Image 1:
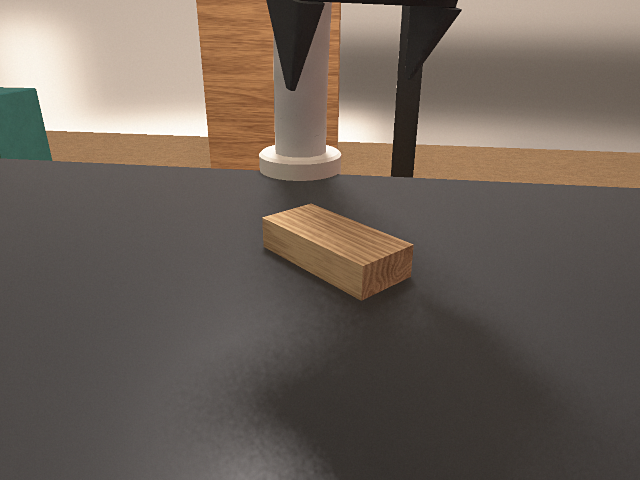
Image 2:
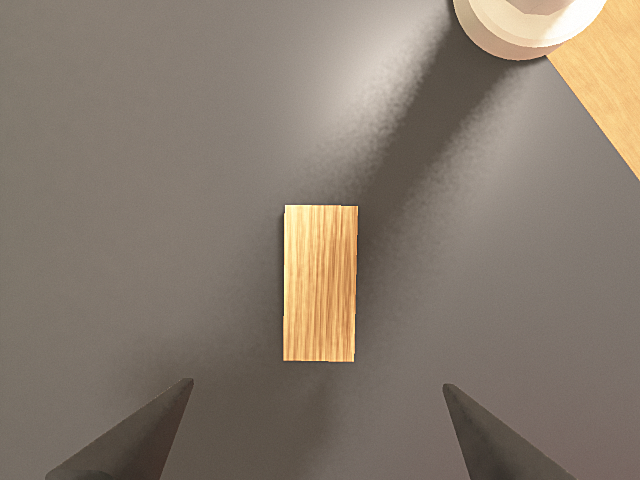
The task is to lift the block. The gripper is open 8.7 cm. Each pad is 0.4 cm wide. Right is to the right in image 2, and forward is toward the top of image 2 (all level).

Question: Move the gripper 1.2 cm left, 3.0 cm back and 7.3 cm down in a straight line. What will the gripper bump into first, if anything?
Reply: Nothing
